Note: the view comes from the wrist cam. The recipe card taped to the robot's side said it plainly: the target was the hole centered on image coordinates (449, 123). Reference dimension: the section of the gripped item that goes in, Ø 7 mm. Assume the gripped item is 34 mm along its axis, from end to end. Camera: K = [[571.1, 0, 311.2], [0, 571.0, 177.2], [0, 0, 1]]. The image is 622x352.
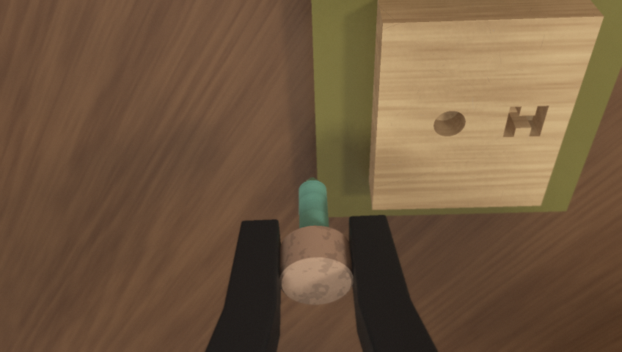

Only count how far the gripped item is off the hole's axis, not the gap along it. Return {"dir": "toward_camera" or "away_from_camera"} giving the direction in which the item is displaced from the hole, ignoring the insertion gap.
{"dir": "toward_camera"}
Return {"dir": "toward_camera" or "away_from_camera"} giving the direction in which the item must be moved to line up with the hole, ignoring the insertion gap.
{"dir": "away_from_camera"}
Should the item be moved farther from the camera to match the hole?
Yes
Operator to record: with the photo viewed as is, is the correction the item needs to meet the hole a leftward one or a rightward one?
Rightward
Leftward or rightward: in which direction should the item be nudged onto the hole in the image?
Rightward
